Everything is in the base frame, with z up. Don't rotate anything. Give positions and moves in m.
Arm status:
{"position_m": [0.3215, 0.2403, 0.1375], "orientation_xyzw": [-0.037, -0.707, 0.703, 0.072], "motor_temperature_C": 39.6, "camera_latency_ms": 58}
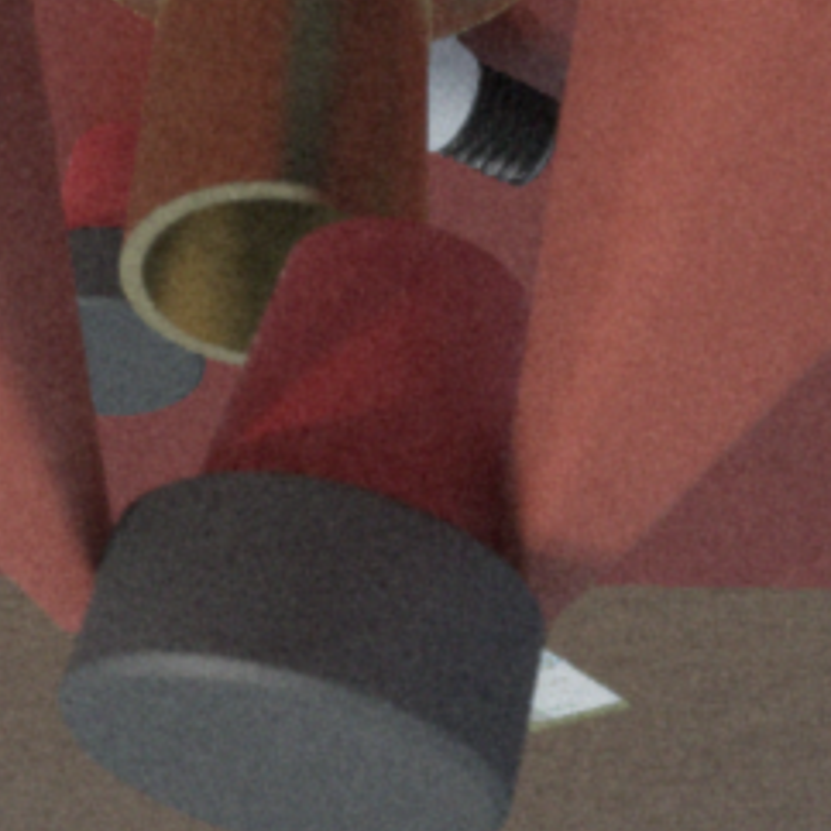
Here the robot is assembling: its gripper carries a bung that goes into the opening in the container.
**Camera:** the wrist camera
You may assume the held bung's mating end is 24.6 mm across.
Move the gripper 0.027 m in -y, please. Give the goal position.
[0.3215, 0.2133, 0.1375]
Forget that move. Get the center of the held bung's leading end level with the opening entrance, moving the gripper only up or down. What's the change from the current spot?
[0.0000, 0.0000, -0.0082]
